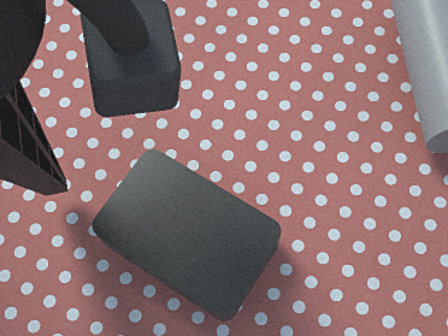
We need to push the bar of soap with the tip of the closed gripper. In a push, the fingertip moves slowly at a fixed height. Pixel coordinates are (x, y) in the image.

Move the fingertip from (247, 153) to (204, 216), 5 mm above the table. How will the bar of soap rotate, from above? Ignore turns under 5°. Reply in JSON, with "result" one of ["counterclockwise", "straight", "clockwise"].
{"result": "straight"}
